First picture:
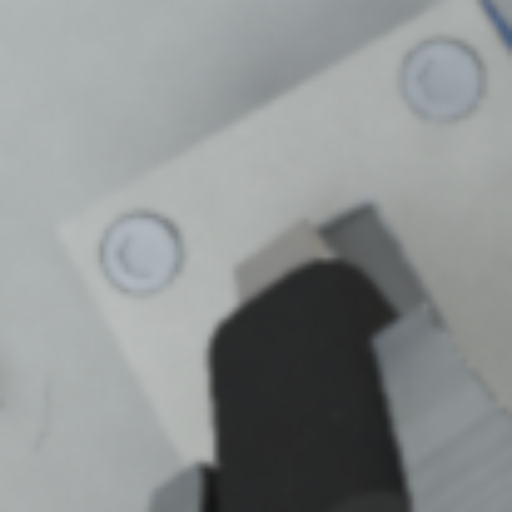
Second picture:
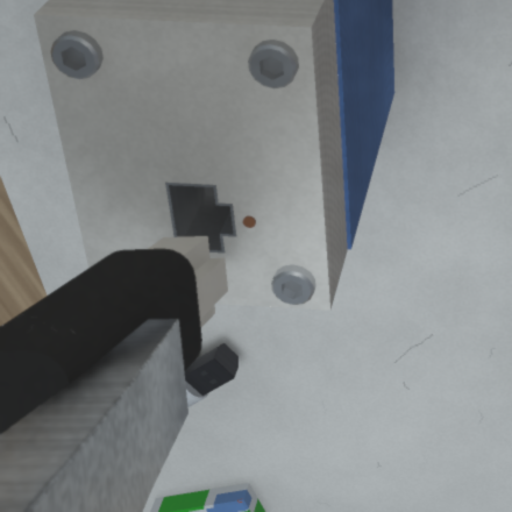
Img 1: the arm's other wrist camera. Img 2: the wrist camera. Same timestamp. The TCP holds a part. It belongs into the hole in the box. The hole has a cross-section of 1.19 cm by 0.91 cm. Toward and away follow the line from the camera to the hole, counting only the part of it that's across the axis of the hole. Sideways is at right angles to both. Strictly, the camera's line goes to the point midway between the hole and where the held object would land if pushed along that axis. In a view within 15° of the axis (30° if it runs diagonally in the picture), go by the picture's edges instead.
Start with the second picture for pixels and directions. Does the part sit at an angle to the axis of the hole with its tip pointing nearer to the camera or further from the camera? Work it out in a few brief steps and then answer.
Tip at (190, 275)
30 mm back along its center line: (104, 348)
If it were straight, that would be at (117, 427)
The difference has a component of 54.3 px nearer to the camera
At about 5.83 px/mm, that's 54.3 / 5.83 = 9.3 mm
Its tail end leans asin(9.3 / 30) = 18° that way, so its tip points further from the camera
Answer: Further
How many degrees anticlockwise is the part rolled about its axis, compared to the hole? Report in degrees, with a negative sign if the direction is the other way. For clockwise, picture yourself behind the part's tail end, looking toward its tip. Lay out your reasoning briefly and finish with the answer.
Across its tip, its midline runs from (186, 236) to (194, 313)
Matched to the hole, that would run from (189, 236) to (190, 313)
So it's rolled about 5° anticlockwise
Answer: 5
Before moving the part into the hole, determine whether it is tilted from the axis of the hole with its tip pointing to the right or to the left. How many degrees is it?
10° right
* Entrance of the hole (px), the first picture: (370, 288)
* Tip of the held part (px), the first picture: (314, 299)
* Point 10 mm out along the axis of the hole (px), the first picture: (356, 294)
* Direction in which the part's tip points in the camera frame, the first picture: [0.00, -0.23, 0.97]
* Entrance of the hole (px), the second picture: (195, 218)
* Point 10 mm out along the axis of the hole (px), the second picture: (176, 257)
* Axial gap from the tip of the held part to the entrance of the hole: 12.5 mm
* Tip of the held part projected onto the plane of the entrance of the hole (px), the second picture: (213, 225)
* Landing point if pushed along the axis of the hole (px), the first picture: (334, 291)
